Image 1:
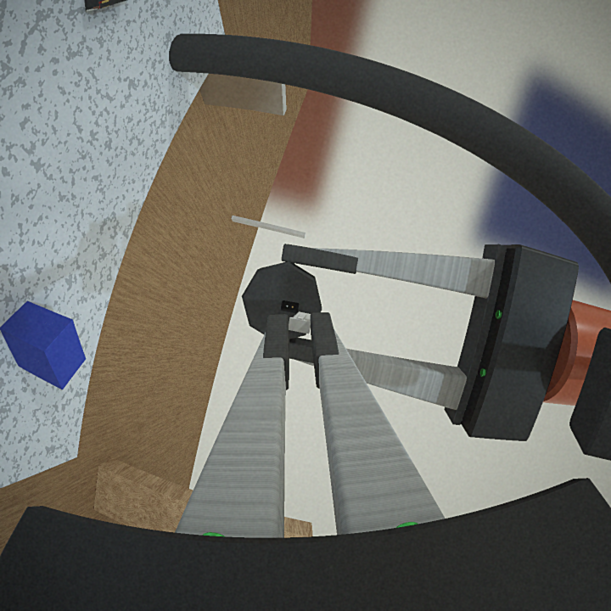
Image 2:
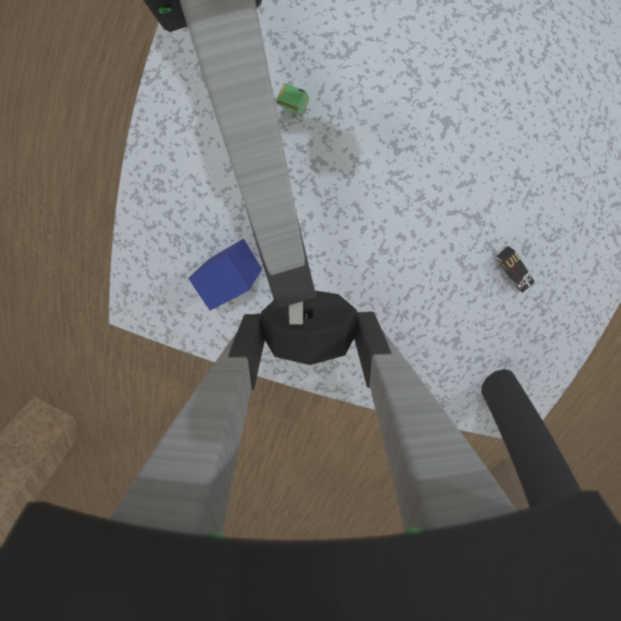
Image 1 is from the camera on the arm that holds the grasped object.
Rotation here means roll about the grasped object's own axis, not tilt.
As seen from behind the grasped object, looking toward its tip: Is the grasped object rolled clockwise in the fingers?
yes
